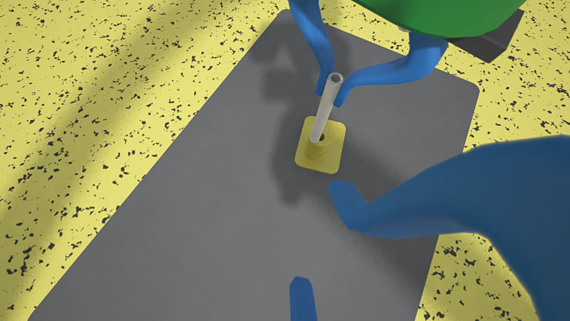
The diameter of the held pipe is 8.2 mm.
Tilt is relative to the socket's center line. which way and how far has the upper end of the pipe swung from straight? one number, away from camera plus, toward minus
-2.4°

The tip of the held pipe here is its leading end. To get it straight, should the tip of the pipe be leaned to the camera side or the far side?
Lean it 2.4° to the camera side.

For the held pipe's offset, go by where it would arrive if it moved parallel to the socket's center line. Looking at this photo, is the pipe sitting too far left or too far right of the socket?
It's sitting too far left.

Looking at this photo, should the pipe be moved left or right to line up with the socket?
It should be moved right.

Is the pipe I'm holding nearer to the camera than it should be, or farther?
It's nearer than it should be.
